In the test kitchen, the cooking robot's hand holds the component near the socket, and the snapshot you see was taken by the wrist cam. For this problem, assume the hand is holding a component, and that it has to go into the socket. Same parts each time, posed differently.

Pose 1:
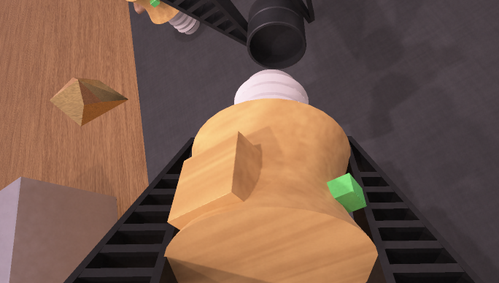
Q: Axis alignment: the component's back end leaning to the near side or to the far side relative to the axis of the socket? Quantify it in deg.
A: 12.1 degrees to the near side

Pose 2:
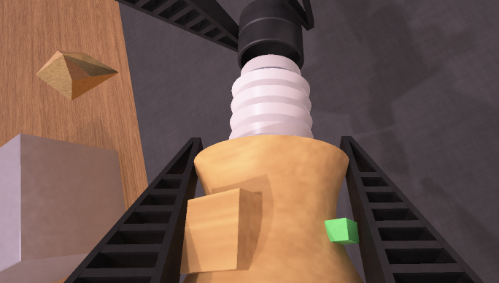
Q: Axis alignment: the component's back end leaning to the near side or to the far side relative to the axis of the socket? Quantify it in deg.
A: 0.0 degrees

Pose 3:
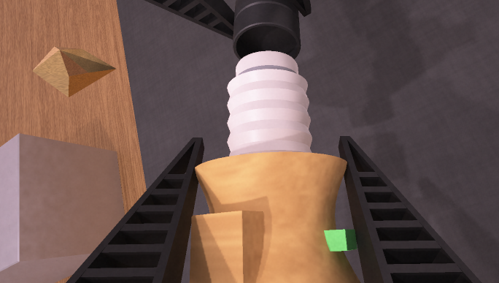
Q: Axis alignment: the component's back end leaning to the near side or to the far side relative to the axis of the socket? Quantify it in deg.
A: 9.6 degrees to the far side

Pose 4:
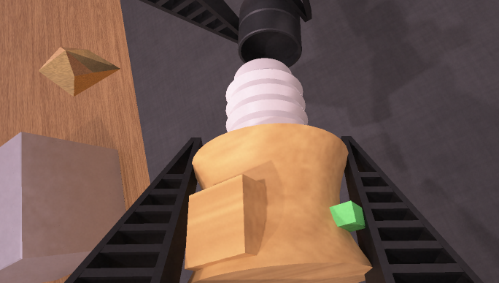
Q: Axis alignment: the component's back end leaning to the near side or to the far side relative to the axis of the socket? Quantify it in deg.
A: 6.2 degrees to the near side

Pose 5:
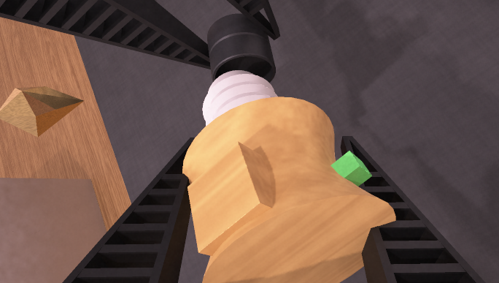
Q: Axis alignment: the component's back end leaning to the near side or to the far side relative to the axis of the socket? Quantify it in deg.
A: 19.3 degrees to the near side
